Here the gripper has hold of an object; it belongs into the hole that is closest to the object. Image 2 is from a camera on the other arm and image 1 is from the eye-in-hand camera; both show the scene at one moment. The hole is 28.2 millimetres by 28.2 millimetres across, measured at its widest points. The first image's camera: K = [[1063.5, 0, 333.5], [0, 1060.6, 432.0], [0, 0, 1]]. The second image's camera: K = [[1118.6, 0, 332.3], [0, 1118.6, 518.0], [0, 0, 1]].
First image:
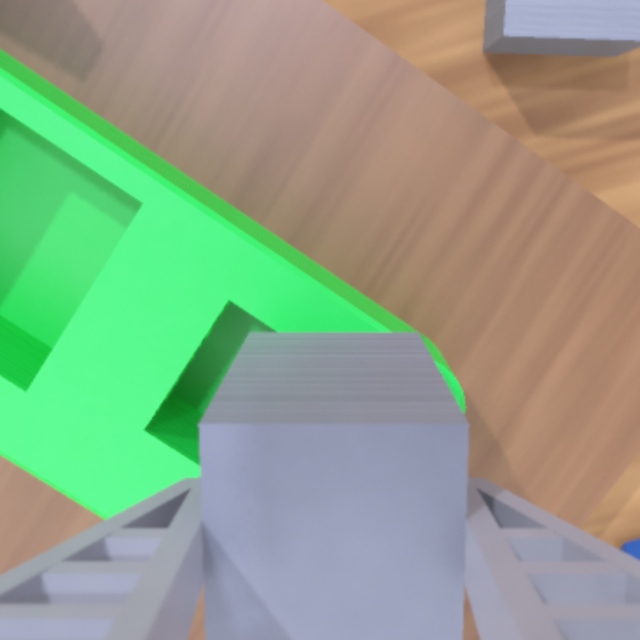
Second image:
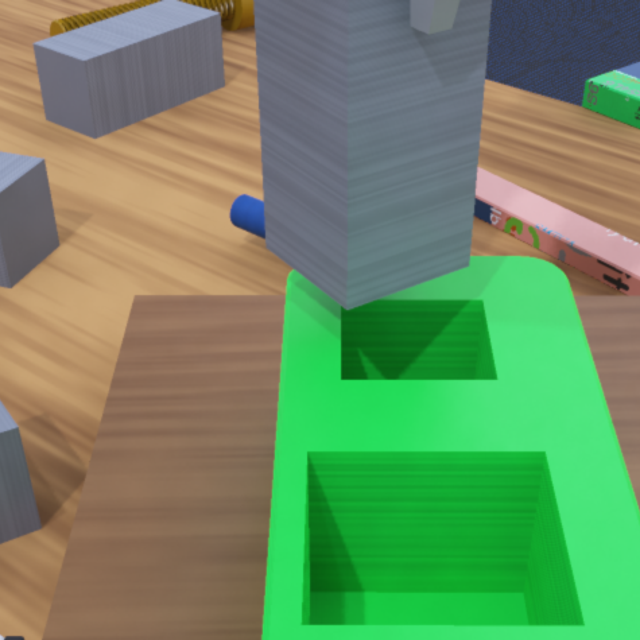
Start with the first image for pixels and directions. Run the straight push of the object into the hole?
No. Twist the object 34.0° clockwise, as seen from its rear end. Shift the object 14 mm left and 2 mm down in the image. Then push it straight in.
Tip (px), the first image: (333, 414)
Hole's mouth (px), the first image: (252, 409)
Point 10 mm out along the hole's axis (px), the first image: (248, 422)
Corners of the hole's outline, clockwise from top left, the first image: (228, 299), (363, 388), (275, 514), (143, 430)
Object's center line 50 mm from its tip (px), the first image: (333, 503)
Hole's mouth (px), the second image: (415, 337)
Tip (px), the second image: (366, 256)
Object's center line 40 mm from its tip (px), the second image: (369, 40)
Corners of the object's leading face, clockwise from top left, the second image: (266, 247), (383, 210), (469, 266), (347, 310)
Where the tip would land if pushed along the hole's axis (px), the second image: (365, 307)
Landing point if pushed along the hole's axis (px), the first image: (333, 401)
